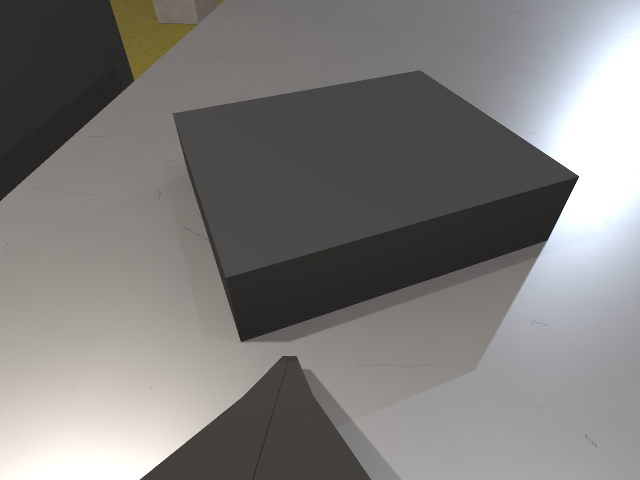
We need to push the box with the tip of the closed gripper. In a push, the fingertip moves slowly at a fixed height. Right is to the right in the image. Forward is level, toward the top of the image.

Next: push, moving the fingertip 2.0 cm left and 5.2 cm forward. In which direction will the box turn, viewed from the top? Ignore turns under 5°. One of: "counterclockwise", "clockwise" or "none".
clockwise

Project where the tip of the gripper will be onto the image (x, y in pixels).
(253, 269)

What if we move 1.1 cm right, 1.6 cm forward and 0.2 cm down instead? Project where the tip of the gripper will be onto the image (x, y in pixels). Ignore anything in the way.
(318, 335)

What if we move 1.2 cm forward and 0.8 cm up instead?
(290, 330)

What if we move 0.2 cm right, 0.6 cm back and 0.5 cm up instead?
(295, 378)

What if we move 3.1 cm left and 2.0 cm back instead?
(195, 421)
